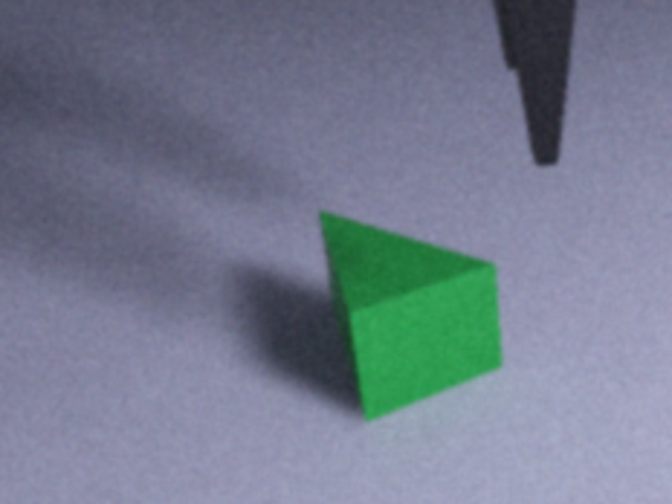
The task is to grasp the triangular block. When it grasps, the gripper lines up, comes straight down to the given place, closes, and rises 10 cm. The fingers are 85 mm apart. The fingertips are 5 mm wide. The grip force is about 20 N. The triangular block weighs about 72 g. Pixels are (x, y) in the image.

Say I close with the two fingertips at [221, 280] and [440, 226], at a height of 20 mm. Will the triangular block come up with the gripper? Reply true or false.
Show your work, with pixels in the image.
Way in: clear.
The fingers overlap it by 19 mm from their tips.
Width at the pads: 1 mm
Once gripped, the pads press on it about 20° from head-on.
Weight: about 72 g
Center of mass: [392, 310], 53 mm horizontally from the middle of where it's gripped
The pads can hold that.
Answer: true
